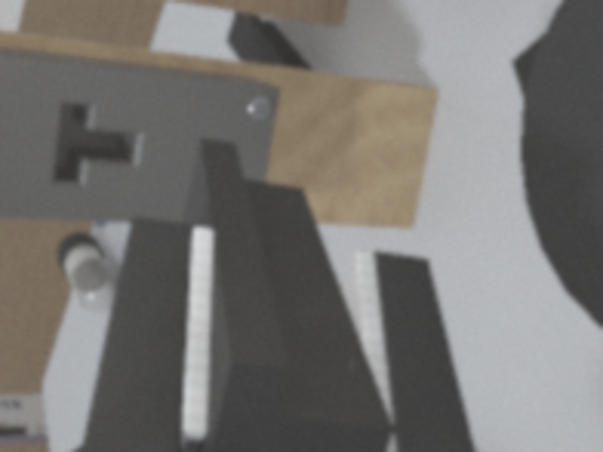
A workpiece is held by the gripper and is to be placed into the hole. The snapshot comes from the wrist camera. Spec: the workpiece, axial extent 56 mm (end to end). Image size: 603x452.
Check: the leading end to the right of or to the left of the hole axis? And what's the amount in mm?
Right, 5.0 mm
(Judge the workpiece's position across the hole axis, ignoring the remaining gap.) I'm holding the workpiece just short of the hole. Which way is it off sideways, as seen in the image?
Right.
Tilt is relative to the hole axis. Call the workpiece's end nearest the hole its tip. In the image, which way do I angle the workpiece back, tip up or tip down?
Tip down
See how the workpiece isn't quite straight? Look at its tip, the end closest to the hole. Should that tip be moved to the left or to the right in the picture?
Left
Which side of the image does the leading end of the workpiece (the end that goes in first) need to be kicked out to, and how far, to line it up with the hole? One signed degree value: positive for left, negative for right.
17°
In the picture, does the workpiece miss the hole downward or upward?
It misses upward in the picture.
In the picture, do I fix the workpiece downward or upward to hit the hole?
Fix it downward in the picture.
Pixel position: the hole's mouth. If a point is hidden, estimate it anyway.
(99, 146)
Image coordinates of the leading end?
(244, 197)
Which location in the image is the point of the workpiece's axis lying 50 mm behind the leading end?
(292, 407)
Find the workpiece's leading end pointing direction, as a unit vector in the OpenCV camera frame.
[-0.12, -0.36, 0.93]
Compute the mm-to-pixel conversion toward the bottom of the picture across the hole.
4.3
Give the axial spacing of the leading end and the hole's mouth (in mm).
73.3 mm
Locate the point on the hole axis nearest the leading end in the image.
(214, 245)
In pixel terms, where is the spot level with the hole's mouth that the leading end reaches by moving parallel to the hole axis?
(119, 114)
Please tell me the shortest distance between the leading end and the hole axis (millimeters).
8.6 mm
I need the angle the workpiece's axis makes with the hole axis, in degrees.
19°
